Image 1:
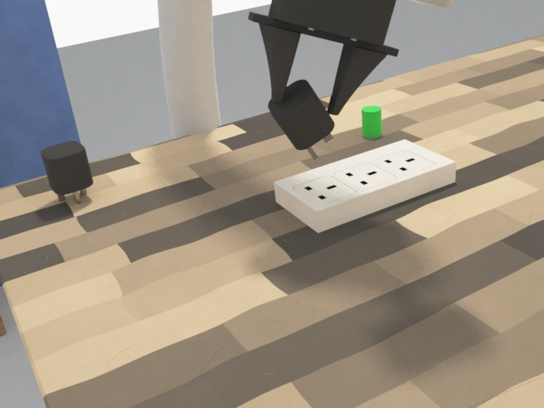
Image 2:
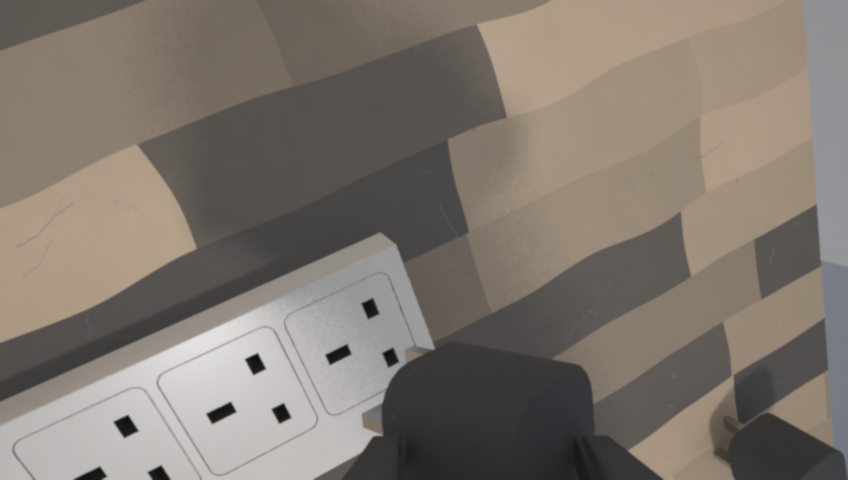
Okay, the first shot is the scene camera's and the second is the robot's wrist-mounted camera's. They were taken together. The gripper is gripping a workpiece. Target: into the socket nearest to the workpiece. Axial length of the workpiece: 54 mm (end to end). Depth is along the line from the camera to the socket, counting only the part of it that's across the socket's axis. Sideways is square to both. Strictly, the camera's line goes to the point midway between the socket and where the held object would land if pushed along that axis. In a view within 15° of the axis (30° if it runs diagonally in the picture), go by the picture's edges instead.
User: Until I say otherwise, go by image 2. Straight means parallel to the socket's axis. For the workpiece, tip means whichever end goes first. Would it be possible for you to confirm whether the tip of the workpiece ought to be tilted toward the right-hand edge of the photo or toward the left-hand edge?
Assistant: It ought to be tilted toward the right-hand edge.
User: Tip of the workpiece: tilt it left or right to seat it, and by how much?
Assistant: Right by 28.7°
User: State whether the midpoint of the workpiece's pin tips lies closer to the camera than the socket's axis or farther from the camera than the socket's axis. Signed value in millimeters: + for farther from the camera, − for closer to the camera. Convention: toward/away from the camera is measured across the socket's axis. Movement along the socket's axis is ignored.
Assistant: -0.2
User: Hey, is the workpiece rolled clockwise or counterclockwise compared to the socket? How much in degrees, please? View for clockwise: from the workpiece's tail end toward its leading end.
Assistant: clockwise, 18.3 degrees
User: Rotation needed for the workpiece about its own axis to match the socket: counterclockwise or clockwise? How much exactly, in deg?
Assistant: counterclockwise, 18.3 degrees
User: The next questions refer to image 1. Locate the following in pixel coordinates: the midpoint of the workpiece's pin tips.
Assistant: [321, 145]
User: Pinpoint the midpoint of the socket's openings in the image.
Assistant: [324, 189]
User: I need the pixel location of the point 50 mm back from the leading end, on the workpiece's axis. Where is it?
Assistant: [292, 101]
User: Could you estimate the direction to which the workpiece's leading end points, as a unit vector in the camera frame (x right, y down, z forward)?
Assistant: [0.51, 0.63, 0.58]
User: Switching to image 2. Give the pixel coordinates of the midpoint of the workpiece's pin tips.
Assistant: [390, 403]
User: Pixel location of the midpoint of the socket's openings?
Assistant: [357, 345]
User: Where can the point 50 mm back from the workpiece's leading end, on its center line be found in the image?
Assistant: [542, 453]
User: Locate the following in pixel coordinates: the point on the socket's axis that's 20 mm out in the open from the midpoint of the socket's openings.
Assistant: [371, 370]
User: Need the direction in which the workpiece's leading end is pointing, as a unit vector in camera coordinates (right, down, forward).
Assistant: [-0.74, -0.02, 0.67]
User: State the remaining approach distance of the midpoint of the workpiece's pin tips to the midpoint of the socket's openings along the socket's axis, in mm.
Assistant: 41.8 mm
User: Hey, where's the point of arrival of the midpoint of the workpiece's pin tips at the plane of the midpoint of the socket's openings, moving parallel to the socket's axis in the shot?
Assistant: [356, 345]
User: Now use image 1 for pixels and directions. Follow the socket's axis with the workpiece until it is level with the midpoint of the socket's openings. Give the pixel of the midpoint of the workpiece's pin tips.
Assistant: [324, 189]
